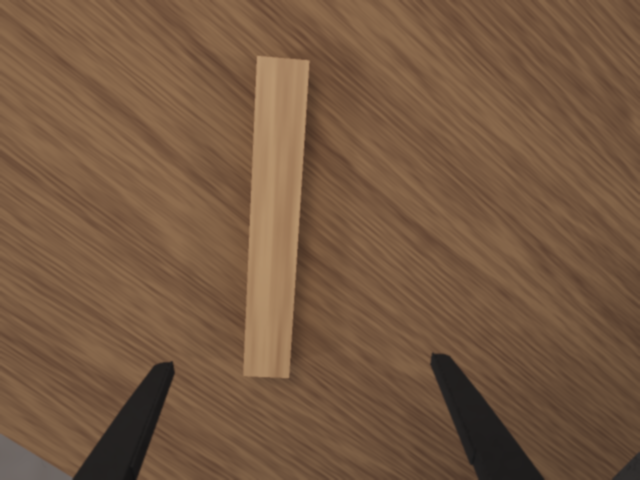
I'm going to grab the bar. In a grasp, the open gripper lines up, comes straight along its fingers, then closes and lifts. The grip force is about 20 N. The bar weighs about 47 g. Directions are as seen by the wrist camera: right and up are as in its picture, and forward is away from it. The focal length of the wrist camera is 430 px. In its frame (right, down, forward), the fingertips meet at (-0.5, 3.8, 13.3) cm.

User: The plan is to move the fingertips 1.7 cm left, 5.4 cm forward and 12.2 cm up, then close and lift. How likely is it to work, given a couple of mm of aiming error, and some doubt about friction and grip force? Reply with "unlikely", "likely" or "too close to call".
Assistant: unlikely

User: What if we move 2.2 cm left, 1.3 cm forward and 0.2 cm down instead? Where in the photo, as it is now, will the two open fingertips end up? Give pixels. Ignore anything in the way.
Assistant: (122, 360) and (356, 352)

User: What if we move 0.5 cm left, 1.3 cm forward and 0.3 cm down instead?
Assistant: (172, 363) and (405, 356)

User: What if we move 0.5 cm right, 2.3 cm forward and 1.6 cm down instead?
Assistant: (211, 391) and (429, 384)

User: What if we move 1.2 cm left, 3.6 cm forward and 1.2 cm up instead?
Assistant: (173, 309) and (376, 303)
